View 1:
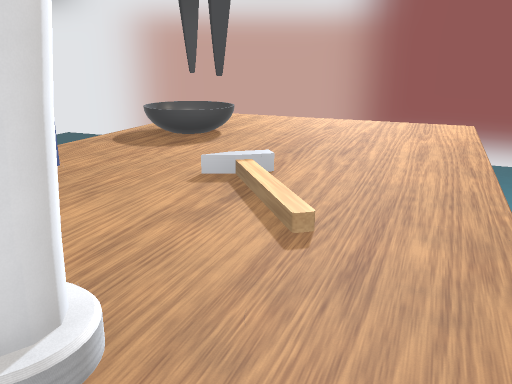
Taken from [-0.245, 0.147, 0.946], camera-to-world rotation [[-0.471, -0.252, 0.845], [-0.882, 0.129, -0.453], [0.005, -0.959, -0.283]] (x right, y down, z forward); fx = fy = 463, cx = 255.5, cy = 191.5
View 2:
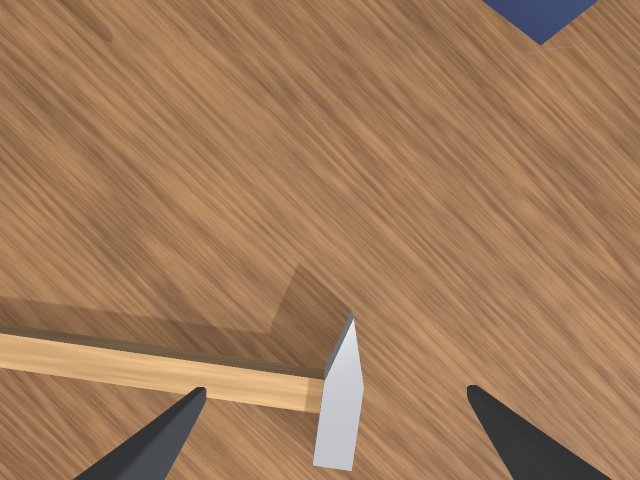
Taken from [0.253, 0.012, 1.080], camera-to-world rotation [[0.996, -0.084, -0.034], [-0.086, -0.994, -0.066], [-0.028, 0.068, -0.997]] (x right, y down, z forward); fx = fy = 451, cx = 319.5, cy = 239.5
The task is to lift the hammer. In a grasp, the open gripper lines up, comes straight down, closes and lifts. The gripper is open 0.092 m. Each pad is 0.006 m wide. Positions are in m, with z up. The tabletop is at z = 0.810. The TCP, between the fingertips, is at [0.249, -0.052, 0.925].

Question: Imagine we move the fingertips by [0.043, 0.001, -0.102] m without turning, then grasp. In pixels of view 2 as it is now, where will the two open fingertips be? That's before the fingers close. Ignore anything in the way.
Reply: [328, 315] and [489, 313]

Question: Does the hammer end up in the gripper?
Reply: No.

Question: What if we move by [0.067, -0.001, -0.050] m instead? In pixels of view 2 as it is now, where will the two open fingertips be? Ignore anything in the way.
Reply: [379, 340] and [582, 338]

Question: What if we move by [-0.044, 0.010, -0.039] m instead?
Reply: [132, 342] and [339, 340]

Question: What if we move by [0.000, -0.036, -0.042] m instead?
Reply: [240, 432] and [444, 431]

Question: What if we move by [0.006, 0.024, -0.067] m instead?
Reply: [251, 291] and [436, 288]
